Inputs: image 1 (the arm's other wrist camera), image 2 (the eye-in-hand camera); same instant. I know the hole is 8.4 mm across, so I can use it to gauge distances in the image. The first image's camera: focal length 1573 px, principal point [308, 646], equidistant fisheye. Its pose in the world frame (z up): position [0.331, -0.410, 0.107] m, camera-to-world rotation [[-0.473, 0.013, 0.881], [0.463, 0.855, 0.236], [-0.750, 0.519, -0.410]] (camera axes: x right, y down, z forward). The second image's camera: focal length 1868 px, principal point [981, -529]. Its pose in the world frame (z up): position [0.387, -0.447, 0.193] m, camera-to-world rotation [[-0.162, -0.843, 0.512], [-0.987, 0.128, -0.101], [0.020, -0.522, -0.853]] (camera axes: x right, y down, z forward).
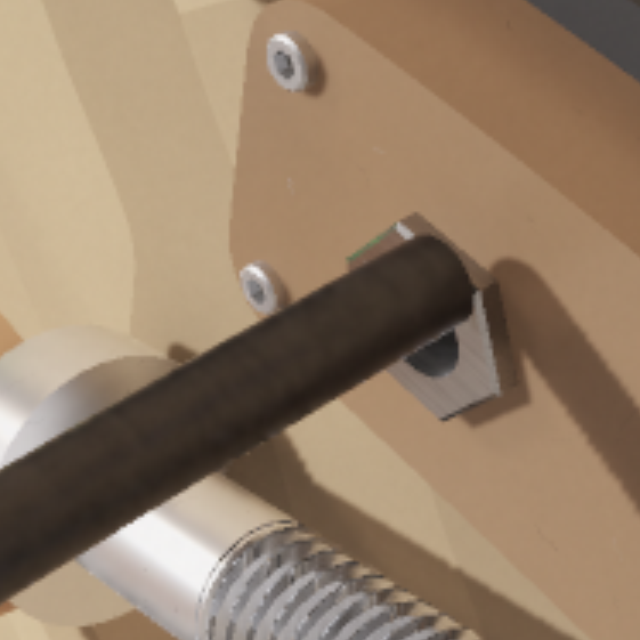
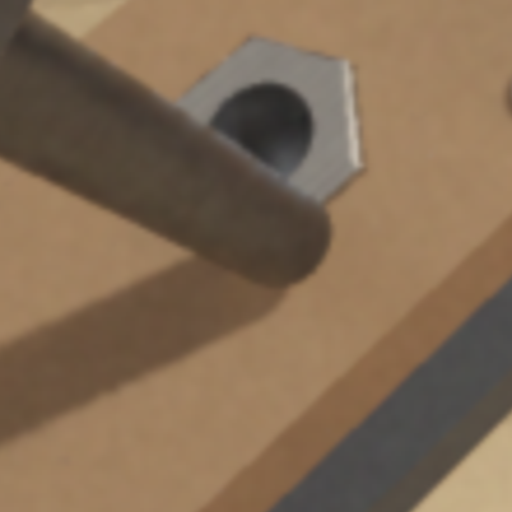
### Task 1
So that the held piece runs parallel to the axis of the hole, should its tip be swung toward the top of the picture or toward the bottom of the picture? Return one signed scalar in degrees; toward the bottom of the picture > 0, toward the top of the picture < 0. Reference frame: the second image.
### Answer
0
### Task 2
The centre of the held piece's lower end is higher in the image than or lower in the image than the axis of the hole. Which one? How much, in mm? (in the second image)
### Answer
8 mm lower
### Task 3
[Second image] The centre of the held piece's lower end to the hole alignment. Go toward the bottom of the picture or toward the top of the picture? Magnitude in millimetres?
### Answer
8 mm up
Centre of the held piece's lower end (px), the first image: [438, 279]
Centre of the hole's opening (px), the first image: [417, 326]
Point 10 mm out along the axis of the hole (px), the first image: [314, 387]
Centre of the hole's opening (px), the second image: [258, 137]
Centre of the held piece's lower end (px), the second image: [285, 239]
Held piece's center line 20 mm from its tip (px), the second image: [193, 186]
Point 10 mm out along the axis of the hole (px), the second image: [215, 107]
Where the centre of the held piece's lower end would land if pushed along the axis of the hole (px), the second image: [295, 245]
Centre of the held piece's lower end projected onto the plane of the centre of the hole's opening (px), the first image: [463, 265]
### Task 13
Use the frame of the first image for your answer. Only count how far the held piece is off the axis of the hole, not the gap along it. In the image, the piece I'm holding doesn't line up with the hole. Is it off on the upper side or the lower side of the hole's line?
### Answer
upper
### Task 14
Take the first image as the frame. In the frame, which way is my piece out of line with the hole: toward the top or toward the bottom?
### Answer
top
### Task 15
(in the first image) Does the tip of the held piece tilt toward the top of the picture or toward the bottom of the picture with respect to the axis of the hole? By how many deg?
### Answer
0°
